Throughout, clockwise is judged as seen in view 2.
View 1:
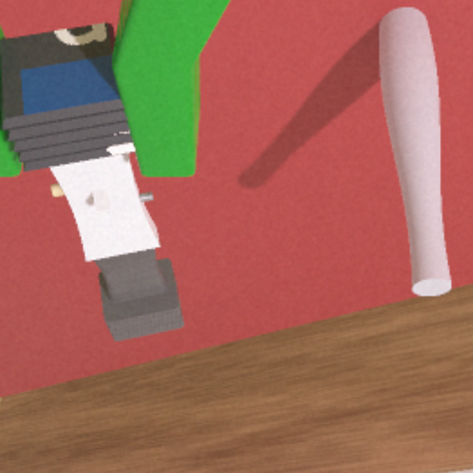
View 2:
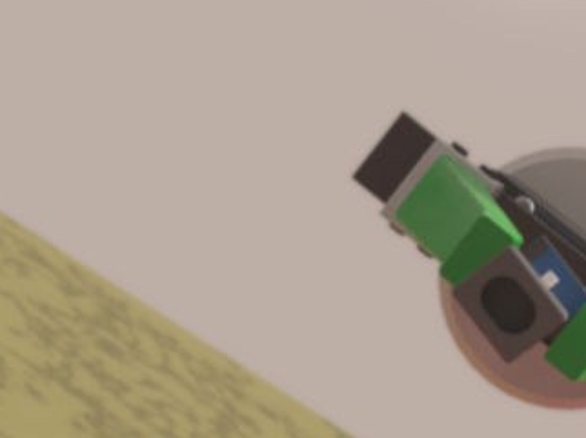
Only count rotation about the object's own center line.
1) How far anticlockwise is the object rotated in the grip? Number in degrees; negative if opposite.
-13

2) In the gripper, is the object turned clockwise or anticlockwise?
clockwise
